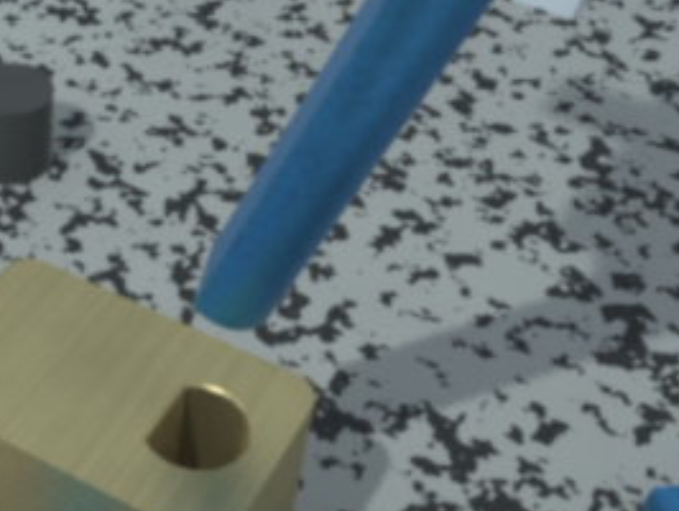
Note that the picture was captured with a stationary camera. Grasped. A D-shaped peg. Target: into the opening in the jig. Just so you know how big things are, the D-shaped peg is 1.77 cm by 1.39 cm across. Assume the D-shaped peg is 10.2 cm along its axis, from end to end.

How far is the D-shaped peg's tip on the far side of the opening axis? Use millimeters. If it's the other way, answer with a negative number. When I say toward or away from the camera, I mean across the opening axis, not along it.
12
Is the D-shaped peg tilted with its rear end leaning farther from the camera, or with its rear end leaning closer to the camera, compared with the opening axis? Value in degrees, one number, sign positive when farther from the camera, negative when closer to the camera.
-8
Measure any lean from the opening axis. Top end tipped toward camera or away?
toward
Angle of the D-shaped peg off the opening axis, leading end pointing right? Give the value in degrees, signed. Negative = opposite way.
-16
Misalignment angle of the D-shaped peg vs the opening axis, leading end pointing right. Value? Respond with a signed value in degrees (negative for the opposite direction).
-16
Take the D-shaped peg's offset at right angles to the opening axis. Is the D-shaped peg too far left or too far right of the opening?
right
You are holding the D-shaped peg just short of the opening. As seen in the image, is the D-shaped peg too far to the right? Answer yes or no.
Yes
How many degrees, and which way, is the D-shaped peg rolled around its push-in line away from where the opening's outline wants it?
14° counterclockwise.
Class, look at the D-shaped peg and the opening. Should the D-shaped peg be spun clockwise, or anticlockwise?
clockwise
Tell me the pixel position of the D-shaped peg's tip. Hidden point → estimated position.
x=226, y=290
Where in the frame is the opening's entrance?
x=195, y=425
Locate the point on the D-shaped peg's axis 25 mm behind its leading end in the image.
x=281, y=206
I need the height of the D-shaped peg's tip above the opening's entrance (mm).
23
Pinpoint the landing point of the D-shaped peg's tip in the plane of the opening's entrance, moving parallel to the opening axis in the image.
x=214, y=379
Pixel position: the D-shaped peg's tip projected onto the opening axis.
x=207, y=335
